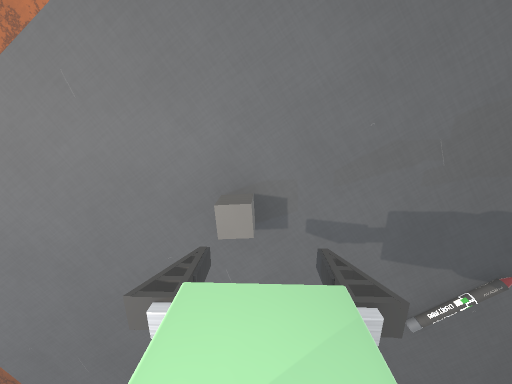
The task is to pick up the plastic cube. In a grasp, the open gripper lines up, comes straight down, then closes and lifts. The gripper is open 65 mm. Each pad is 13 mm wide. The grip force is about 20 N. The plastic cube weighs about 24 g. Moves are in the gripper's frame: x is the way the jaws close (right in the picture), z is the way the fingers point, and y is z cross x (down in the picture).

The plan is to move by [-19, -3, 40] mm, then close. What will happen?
The fingers miss it, and close on air.
